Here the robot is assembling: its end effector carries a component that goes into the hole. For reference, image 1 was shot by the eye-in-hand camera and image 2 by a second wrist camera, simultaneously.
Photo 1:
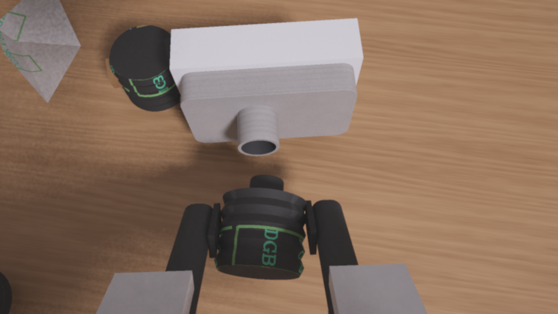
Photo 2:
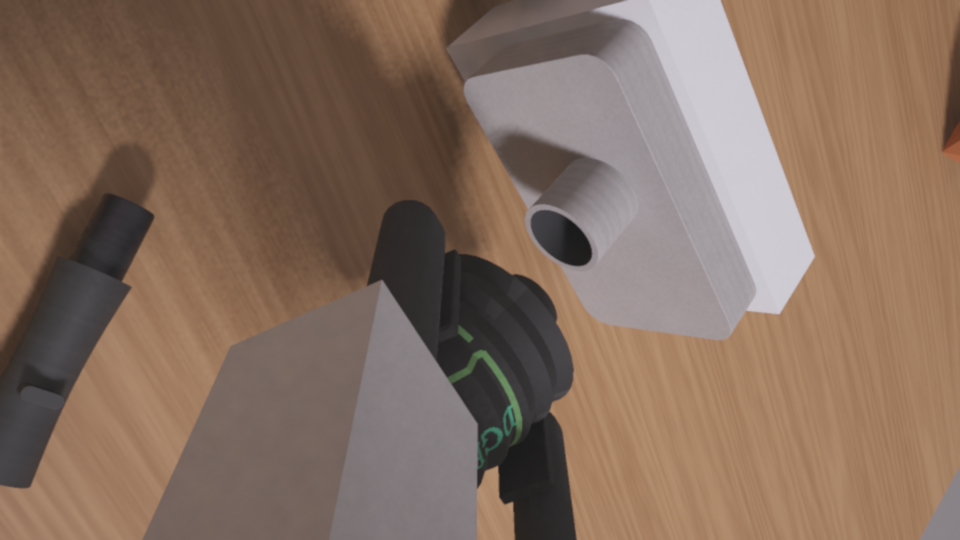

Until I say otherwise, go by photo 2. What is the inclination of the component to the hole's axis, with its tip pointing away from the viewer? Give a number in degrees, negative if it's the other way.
5

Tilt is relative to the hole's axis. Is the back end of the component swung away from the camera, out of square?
No

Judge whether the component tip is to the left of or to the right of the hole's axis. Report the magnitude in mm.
right, 3.5 mm

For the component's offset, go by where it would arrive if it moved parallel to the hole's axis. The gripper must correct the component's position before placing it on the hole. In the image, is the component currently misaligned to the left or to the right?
To the right
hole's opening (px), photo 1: [258, 147]
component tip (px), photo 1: [267, 180]
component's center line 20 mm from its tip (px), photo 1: [262, 229]
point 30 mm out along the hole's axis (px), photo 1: [261, 218]
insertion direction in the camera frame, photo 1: [-0.06, -0.92, 0.39]
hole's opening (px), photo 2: [560, 238]
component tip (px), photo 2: [529, 302]
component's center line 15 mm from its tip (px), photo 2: [478, 350]
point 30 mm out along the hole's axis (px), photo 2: [469, 345]
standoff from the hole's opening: 15.3 mm
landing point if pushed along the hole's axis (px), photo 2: [573, 250]
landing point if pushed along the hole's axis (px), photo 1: [265, 145]
